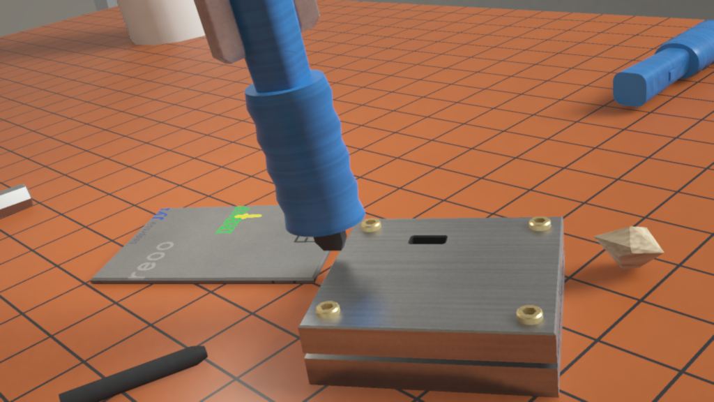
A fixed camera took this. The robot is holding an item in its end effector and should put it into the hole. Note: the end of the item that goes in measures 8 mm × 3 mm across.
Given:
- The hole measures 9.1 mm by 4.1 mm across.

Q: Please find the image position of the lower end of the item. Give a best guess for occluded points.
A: x=333, y=248
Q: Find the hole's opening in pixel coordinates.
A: x=427, y=239
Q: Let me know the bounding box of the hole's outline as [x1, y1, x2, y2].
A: [408, 235, 446, 243]
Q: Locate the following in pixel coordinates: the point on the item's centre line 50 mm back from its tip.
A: x=277, y=62
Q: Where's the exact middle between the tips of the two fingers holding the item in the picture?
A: x=270, y=44
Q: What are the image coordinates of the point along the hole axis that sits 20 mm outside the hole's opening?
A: x=419, y=167
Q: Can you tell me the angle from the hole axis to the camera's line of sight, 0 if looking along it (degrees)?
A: 62°
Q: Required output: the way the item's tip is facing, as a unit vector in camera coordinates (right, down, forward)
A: [0.24, 0.87, 0.43]
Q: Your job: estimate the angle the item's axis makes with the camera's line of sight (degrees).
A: 62°
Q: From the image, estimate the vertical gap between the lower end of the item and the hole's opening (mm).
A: 2.0 mm
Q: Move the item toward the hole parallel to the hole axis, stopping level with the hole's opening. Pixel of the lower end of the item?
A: x=335, y=255
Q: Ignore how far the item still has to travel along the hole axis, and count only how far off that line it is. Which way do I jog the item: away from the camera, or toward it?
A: away
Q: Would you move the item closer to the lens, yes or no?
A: No
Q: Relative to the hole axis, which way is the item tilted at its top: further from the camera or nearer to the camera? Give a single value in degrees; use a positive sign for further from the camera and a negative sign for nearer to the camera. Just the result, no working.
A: -1
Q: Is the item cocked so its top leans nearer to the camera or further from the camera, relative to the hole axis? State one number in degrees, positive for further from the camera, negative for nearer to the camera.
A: -1
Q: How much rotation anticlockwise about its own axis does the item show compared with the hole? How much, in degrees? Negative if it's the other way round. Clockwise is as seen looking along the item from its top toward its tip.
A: -8
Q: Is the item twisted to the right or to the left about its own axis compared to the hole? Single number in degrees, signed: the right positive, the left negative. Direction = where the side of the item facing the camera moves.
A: -8
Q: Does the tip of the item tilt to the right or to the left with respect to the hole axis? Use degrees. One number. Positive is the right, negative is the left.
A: 6
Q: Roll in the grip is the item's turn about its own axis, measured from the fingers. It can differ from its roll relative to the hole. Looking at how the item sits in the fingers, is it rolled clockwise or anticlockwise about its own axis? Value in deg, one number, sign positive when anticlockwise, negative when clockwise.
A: 28
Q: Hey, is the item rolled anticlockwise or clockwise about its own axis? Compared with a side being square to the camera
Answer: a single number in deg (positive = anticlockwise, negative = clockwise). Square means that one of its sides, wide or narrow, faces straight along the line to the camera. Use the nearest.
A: -32
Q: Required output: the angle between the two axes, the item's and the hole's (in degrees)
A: 6°
